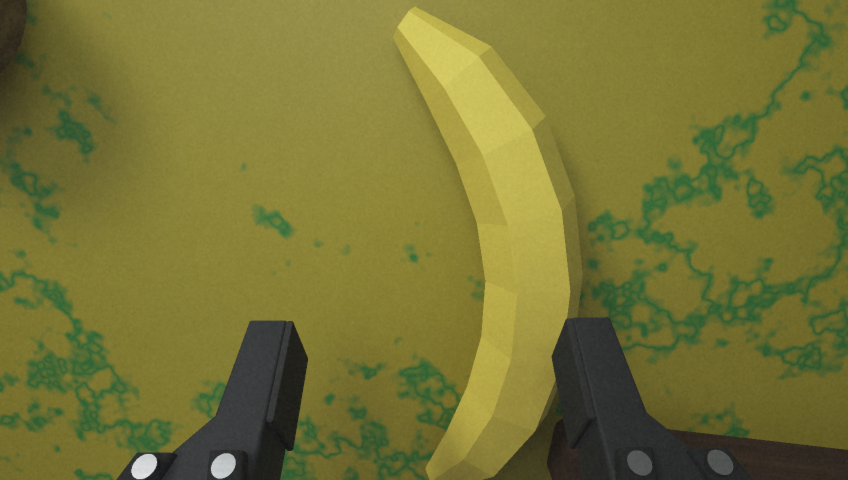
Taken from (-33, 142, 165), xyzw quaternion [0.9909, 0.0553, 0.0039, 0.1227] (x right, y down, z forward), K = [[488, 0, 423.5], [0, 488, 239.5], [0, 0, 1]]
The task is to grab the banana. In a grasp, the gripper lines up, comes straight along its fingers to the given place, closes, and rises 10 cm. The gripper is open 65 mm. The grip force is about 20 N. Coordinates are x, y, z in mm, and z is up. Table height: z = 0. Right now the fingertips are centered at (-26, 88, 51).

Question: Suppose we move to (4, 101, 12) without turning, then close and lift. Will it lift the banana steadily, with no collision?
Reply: Yes.

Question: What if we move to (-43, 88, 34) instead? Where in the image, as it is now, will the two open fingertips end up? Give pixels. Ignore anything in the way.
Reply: (256, 307) and (483, 305)

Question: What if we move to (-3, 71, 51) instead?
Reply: (385, 408) and (633, 406)

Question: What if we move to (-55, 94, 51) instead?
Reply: (187, 306) and (448, 303)

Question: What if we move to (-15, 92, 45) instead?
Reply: (351, 322) and (596, 320)

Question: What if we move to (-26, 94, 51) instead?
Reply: (302, 319) and (561, 317)

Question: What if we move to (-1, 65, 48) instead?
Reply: (391, 422) and (630, 420)
